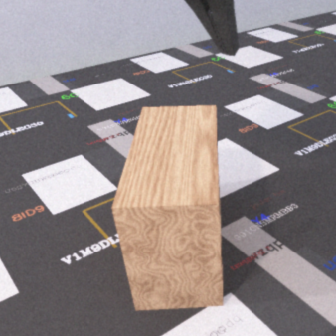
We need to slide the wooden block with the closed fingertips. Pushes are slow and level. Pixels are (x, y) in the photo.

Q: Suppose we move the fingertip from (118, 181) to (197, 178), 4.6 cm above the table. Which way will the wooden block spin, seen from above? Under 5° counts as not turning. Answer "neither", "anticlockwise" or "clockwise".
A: clockwise
